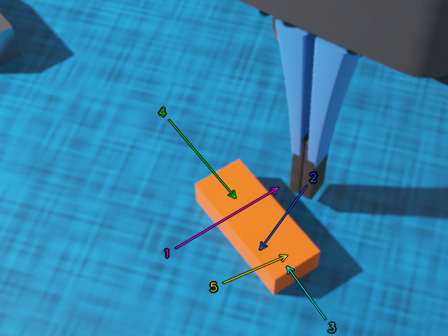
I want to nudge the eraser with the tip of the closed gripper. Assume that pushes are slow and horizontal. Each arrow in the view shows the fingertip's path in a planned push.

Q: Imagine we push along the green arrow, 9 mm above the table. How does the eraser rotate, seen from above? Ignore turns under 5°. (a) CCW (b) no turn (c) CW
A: b
